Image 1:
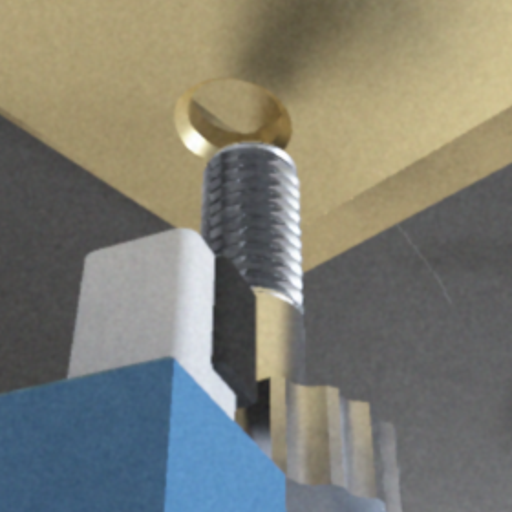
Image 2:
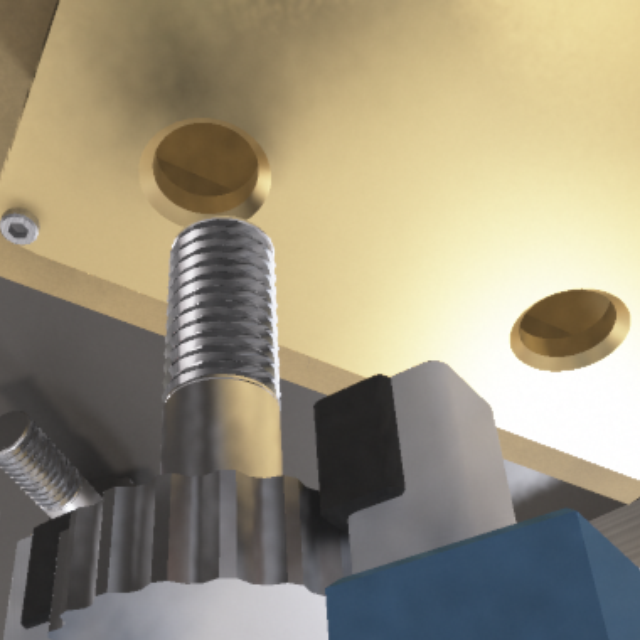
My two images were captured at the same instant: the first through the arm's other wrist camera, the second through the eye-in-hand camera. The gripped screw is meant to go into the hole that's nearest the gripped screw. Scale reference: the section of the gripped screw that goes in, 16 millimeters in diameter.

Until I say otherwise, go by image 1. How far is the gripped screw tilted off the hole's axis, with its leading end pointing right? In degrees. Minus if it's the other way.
-7
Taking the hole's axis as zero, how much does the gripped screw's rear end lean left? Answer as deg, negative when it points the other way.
-7
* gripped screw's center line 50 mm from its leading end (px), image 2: (221, 553)
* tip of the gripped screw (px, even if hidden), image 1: (250, 173)
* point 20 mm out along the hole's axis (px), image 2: (195, 259)
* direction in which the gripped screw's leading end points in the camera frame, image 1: [0.00, -0.82, 0.57]
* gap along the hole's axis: 13.1 mm
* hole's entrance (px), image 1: (233, 125)
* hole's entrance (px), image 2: (204, 177)
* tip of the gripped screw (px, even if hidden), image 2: (222, 251)
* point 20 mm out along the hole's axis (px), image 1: (215, 210)
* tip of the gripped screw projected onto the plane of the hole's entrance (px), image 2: (226, 199)
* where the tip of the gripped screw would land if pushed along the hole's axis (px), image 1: (260, 118)
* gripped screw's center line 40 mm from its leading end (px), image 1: (249, 385)
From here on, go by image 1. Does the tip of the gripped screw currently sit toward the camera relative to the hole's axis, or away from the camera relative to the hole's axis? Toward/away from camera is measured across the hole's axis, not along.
toward
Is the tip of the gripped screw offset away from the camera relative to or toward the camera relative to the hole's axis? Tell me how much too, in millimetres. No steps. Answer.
toward, 2.7 mm
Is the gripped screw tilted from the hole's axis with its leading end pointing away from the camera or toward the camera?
away
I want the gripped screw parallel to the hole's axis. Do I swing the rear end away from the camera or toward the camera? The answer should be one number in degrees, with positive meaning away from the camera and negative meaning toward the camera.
2
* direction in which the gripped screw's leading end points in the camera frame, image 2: [0.00, -0.82, 0.57]
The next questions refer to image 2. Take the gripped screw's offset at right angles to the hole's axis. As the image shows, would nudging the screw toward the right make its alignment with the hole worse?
Yes
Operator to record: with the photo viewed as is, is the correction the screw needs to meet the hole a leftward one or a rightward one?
Leftward
